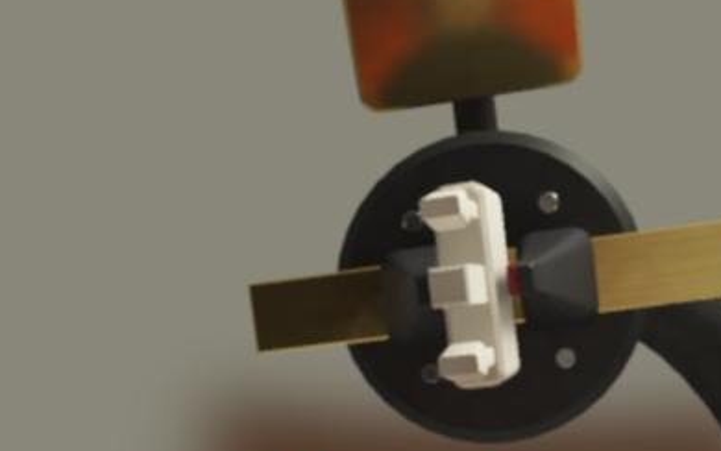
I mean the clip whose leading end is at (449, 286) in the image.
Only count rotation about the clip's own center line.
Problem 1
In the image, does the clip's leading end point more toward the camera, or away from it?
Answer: Toward

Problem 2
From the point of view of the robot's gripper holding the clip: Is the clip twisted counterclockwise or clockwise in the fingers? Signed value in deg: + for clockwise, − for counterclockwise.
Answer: 0
